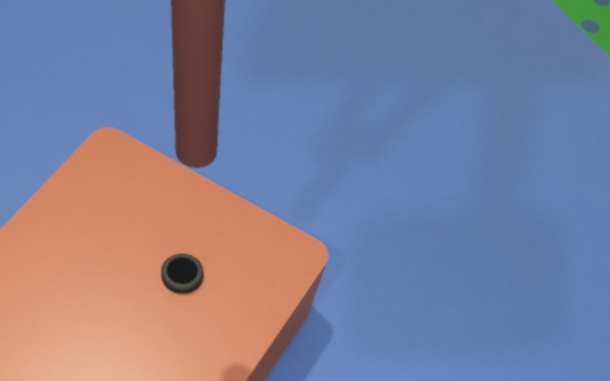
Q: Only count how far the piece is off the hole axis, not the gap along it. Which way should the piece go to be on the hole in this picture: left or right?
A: left
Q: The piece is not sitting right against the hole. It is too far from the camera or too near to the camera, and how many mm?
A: Too near to the camera, by 10.3 mm.
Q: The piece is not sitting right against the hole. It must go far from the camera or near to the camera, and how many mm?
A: Far from the camera, by 10.3 mm.
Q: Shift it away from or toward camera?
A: Away
